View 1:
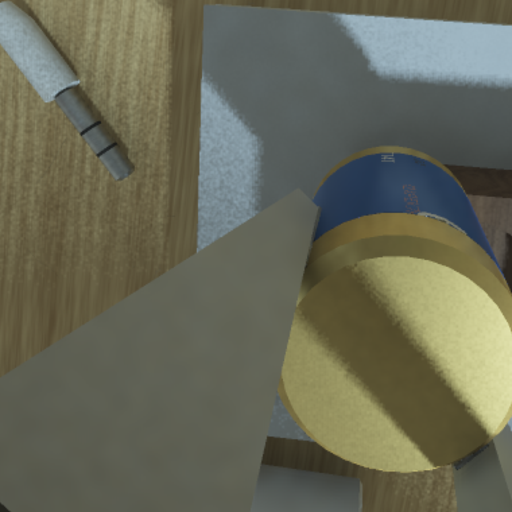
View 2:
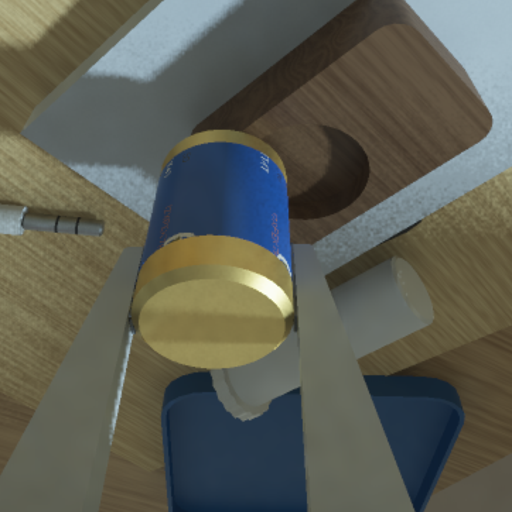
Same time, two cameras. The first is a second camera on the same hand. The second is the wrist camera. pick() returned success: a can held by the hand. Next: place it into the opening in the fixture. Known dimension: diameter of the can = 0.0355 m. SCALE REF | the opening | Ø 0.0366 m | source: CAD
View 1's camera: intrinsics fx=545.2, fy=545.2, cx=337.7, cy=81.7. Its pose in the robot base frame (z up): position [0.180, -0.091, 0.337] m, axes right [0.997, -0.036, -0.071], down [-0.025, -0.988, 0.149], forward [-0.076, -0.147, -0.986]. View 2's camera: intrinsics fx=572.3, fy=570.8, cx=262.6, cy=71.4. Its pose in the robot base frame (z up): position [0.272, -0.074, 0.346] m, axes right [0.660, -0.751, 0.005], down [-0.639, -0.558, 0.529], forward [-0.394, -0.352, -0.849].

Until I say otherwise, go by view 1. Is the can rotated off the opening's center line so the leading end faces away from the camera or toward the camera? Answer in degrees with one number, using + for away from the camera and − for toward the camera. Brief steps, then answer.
If it were straight, the can would be seen about 23° from end-on
It's seen about 23° from end-on
Its rear end leans 23 - 23 = 0°
So: 0
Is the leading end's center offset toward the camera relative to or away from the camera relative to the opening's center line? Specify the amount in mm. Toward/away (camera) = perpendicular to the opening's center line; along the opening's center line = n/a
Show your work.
View 1: leading end at [389, 221], opening at [459, 297]
View 2: leading end at [224, 174], opening at [305, 174]
Let g be the gap along the axis, d the offset away from view 1's camera, and s the offset to the right in view 1
s ≈ -12.3 mm
In view 1 it looks -18.1 mm out along the axis: 0.51 g + 0.86 d + 0.08 s = -18.1
In view 2 it looks -23.3 mm across the axis (right is positive): 0.78 d + 0.63 s = -23.3
Solving: g = 0.1 mm, d = -19.9 mm
So: 19.9 mm toward
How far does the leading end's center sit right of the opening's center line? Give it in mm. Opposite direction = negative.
-12.3
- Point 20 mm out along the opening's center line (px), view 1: [475, 354]
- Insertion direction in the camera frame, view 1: [0.07, -0.15, 0.99]
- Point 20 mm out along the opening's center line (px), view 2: [311, 227]
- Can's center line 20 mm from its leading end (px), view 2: [219, 227]
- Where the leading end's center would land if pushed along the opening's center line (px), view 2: [224, 173]
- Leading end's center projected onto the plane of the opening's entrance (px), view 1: [389, 221]
